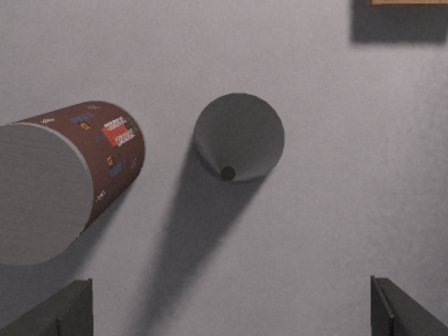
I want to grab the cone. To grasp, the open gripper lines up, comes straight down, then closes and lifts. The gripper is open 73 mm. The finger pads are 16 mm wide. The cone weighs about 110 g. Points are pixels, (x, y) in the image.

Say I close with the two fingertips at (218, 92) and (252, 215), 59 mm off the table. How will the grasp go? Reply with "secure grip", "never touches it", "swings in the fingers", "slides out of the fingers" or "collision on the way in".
secure grip
